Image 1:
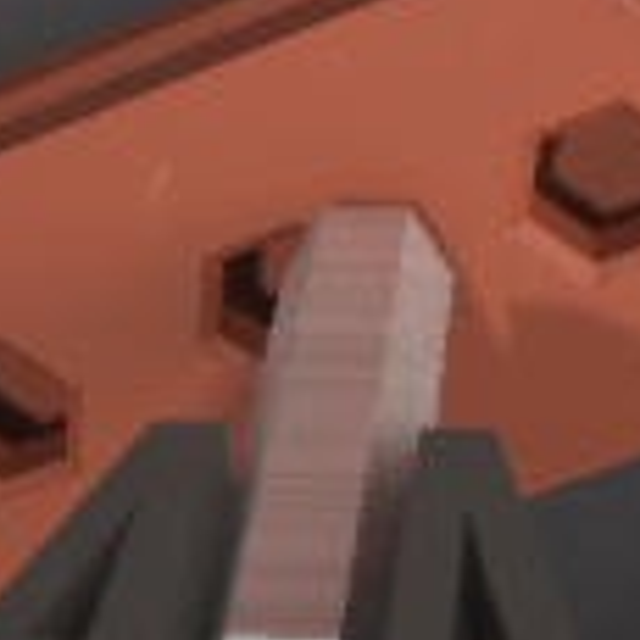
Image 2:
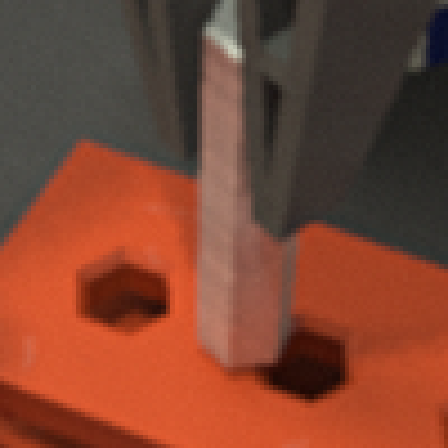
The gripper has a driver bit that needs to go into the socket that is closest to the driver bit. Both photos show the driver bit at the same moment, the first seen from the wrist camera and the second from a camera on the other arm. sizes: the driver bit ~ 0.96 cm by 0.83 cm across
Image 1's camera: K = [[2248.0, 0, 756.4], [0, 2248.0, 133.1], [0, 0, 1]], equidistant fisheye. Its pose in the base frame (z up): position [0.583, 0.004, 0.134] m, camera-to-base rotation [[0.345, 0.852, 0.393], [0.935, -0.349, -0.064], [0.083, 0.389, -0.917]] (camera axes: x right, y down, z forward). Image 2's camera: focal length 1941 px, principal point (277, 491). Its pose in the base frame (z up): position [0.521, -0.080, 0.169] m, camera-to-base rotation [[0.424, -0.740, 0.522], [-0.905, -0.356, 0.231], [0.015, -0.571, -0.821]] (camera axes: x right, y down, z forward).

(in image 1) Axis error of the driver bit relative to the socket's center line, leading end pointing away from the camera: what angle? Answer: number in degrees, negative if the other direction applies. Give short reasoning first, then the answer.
If it were straight, the driver bit would be seen about 27° from end-on
It's seen about 29° from end-on
Its back end leans 29 - 27 = 2° away from the camera, so its leading end points towards the camera
So: -2

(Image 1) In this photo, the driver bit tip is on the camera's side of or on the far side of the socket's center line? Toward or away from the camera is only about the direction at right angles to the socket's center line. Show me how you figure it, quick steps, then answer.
Image 1: leading end at (370, 269), socket at (288, 314)
Image 2: leading end at (243, 336), socket at (307, 357)
Let g be the gap along the axis, d the offset away from image 1's camera, and s the offset to the right in image 1
s ≈ 4.2 mm
In image 1 it looks -3.6 mm out along the axis: 0.47 g + 0.88 d - 0.03 s = -3.6
In image 2 it looks -6.4 mm across the axis (right is positive): 0.84 d - 0.54 s = -6.4
Solving: g = 1.8 mm, d = -4.9 mm
So: camera's side

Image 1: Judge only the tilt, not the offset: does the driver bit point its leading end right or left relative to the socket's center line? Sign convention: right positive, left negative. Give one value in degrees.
+1

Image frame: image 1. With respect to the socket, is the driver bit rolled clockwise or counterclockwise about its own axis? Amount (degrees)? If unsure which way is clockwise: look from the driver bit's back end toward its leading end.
23 deg clockwise

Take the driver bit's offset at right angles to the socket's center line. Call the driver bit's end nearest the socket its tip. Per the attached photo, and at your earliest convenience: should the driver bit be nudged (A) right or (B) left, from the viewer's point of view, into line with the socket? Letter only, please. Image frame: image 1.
B

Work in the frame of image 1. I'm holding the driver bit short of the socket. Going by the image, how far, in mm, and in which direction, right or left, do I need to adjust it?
4.2 mm, left
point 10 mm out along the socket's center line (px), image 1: (270, 399)
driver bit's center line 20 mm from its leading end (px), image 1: (333, 459)
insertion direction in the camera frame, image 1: [-0.08, -0.39, 0.92]
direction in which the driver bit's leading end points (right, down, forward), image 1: [-0.06, -0.42, 0.91]
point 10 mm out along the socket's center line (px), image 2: (310, 292)
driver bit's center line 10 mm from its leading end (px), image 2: (247, 269)
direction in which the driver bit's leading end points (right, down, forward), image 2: [-0.05, 0.57, 0.82]
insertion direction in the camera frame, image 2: [-0.01, 0.57, 0.82]
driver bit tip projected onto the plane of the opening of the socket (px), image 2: (243, 348)
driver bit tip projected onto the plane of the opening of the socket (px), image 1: (372, 254)
